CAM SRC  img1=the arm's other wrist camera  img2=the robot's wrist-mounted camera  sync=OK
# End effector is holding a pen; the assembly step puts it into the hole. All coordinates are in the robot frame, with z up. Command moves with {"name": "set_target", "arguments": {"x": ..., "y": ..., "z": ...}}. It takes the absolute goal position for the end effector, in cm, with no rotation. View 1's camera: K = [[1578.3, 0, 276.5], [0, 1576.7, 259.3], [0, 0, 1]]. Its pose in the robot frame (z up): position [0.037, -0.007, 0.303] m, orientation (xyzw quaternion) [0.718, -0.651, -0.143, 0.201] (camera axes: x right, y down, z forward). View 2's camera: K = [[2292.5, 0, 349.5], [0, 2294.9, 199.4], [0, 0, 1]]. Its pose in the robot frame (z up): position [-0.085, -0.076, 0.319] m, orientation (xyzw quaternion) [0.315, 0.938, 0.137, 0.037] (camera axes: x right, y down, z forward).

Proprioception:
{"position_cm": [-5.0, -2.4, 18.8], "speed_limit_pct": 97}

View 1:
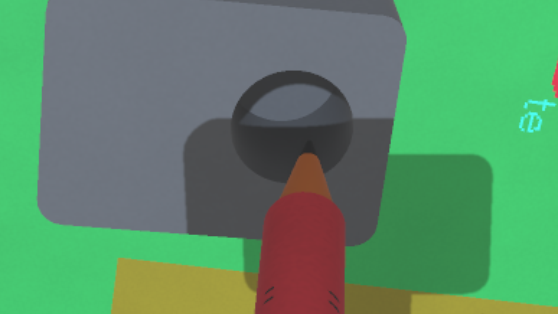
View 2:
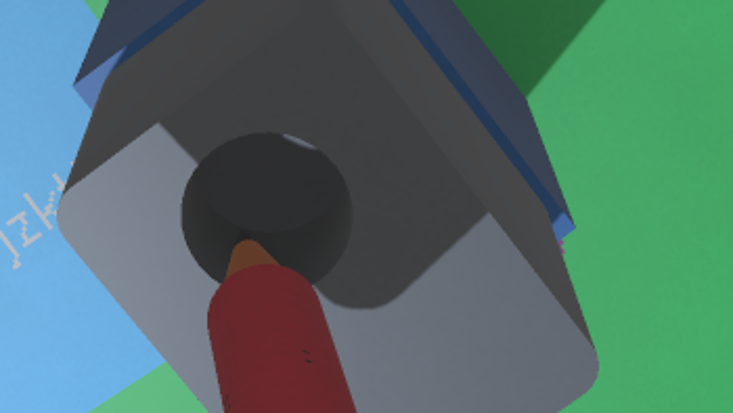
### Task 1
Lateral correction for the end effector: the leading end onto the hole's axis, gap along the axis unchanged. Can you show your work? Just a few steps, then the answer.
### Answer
Now at [-5.0, -2.4, 18.8]
Move by [-0.1, 0.2, 0.0]
x: -5.0 - 0.1 = -5.1
y: -2.4 + 0.2 = -2.2
z: 18.8 + 0.0 = 18.8
So: {"name": "set_target", "arguments": {"x": -5.1, "y": -2.2, "z": 18.8}}
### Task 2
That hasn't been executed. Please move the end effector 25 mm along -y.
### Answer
{"name": "set_target", "arguments": {"x": -5.0, "y": -4.9, "z": 18.8}}
